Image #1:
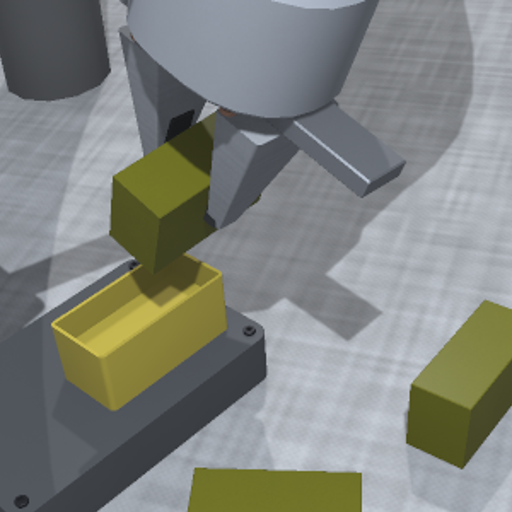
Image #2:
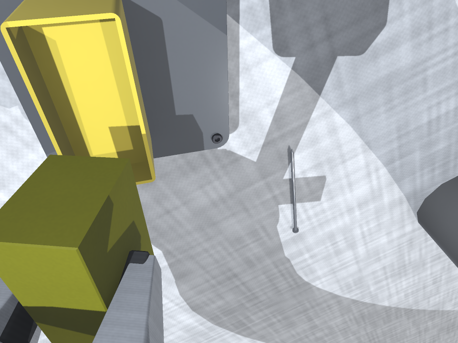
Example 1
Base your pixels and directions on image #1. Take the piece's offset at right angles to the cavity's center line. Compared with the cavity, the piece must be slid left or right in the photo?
Left

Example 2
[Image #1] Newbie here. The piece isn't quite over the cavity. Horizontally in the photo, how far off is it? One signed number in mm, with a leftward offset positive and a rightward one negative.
-19.7 mm

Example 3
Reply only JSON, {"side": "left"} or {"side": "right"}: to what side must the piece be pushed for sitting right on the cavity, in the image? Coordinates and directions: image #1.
{"side": "left"}

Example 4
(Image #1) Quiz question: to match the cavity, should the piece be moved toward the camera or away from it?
Toward it

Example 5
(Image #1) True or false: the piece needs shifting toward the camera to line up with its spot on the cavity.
True

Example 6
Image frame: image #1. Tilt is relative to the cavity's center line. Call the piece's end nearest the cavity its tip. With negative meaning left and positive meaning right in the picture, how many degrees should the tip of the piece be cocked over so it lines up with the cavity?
10.1°

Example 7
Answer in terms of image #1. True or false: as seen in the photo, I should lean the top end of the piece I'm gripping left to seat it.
True

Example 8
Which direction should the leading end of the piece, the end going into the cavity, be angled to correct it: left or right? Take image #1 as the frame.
right

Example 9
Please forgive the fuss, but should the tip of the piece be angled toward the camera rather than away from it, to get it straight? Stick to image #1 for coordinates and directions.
Yes
